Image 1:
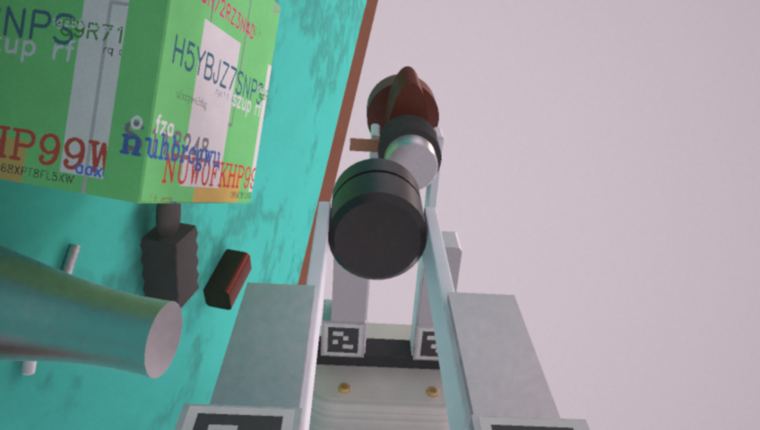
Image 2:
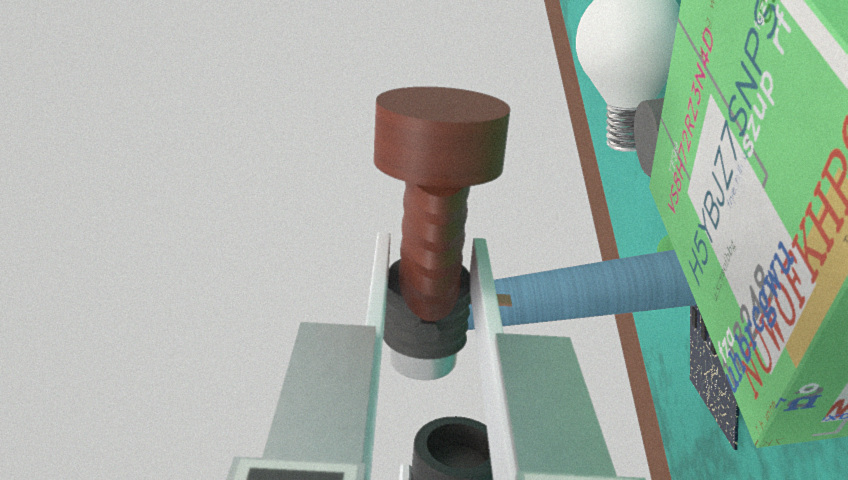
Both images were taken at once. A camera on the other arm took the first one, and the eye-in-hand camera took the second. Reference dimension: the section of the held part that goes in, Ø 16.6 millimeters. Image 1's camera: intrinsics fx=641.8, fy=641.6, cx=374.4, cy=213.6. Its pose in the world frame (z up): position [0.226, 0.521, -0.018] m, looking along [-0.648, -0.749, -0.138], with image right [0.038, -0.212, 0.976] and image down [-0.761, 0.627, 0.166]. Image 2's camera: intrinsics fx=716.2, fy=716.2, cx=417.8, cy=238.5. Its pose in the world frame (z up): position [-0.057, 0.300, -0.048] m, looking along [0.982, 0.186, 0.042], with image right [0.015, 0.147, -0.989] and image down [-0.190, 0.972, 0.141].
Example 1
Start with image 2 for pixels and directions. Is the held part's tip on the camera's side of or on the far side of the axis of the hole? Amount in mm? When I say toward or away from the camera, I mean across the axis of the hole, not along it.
2 mm to the camera's side

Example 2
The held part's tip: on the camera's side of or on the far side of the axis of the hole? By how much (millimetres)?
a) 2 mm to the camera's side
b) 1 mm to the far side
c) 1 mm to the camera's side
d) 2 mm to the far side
a

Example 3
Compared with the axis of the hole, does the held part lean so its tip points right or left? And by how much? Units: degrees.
0°
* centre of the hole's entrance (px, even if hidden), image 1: (376, 198)
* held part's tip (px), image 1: (411, 167)
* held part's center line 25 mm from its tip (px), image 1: (406, 140)
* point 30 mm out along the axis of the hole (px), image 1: (374, 158)
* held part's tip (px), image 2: (422, 360)
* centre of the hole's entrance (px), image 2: (459, 445)
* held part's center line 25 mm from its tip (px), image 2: (429, 270)
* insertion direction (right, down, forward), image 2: [-0.06, 0.90, 0.43]
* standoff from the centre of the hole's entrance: 27 mm
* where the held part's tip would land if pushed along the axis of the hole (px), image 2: (415, 445)
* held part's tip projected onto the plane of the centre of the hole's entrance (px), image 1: (417, 204)

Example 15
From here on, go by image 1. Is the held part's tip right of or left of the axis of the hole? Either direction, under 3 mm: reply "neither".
right

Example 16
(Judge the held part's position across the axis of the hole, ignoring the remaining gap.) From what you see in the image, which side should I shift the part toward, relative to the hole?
The left
